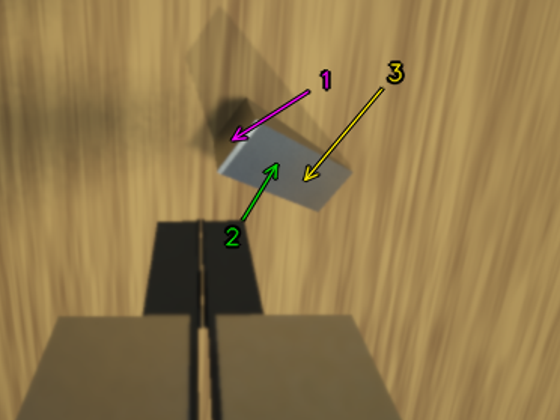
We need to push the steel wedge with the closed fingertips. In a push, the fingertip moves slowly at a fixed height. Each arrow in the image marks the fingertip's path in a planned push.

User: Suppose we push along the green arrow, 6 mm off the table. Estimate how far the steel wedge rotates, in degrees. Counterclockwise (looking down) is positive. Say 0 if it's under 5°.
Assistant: 30
